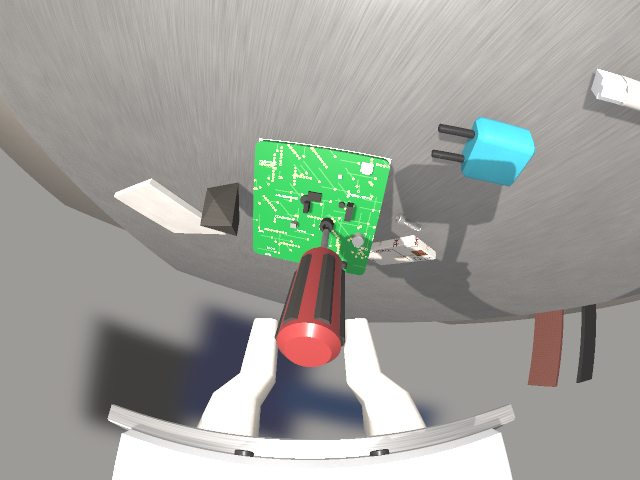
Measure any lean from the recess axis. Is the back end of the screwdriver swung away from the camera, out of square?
No

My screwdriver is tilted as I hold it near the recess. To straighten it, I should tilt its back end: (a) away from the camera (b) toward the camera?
a

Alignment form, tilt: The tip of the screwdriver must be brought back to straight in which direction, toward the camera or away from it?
The tip must be brought back 5.4° toward the camera.

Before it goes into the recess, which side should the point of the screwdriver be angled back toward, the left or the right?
It should be angled back toward the right.

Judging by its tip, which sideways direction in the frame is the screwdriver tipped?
Left

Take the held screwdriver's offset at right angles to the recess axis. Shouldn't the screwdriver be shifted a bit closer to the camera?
Yes

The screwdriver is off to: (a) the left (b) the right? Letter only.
b

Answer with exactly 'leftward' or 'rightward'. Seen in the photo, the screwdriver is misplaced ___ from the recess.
rightward
